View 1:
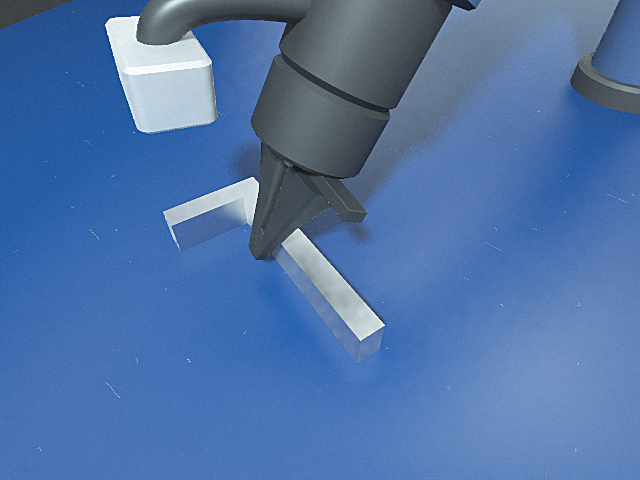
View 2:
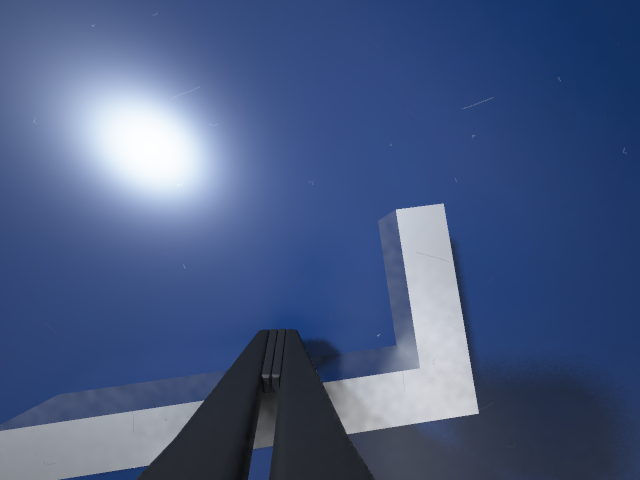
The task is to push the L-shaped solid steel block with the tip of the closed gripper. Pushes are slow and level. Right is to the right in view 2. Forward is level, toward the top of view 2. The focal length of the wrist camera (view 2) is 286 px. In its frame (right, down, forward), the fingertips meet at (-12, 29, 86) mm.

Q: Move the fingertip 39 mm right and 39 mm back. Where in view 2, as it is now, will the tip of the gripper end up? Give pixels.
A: (409, 472)

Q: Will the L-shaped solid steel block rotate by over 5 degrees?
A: Yes.
